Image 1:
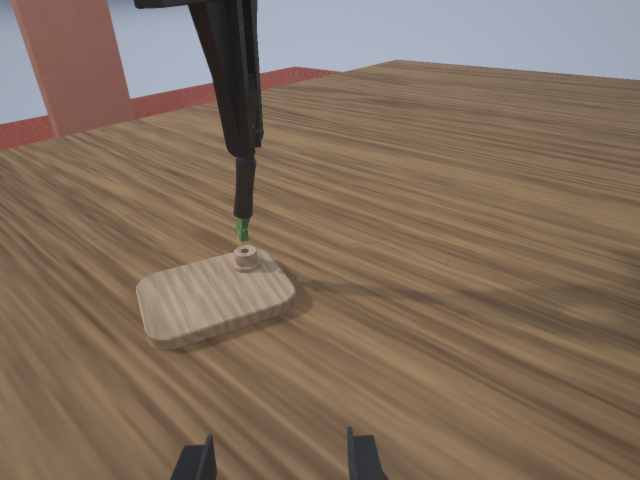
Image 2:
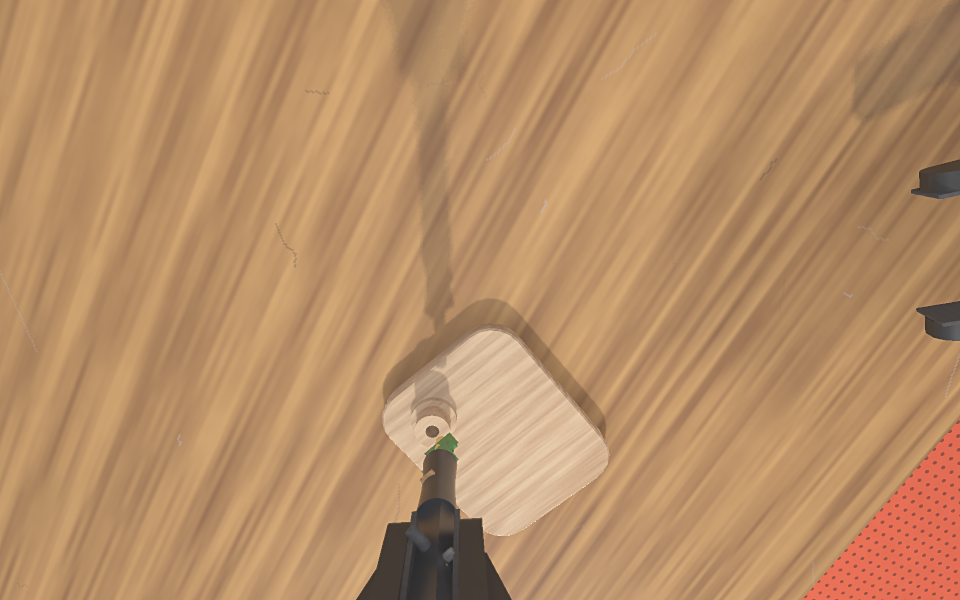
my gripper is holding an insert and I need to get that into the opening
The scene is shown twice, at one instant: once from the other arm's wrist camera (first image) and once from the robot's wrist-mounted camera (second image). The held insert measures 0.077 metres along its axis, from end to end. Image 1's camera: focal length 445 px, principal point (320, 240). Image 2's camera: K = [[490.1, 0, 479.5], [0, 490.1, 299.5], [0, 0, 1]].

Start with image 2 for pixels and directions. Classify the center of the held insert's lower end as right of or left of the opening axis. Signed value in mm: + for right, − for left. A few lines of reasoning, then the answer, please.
Leading end at (441, 441), opening at (432, 431)
Gap along the axis ≈ 5.6 mm
Pushed straight in, it lands at (442, 431)
Its miss has a component of 10.3 px right
Scale that way ≈ 3.13 px/mm
Offset = 10.3 / 3.13 = 3.3 mm
Answer: 3.3
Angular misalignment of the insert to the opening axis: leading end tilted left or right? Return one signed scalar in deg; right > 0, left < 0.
0
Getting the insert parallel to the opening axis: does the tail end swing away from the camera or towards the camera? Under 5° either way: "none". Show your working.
If it were straight, the insert would be seen about 31° from end-on
It's seen about 20° from end-on
Its tail end leans 31 - 20 = 11° towards the camera, so its leading end points away from the camera
Answer: Away
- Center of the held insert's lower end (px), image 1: (241, 244)
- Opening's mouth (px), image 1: (245, 250)
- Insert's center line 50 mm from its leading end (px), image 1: (246, 152)
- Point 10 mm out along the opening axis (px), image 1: (242, 233)
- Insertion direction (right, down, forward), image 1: [0.03, 0.87, 0.50]
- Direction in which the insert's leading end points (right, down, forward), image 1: [-0.15, 0.82, 0.55]
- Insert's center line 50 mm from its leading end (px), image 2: (435, 529)
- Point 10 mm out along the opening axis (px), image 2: (429, 449)
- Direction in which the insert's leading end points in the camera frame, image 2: [-0.05, -0.08, 1.00]
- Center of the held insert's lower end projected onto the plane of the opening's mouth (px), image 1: (242, 253)
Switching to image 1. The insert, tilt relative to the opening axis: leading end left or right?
Left
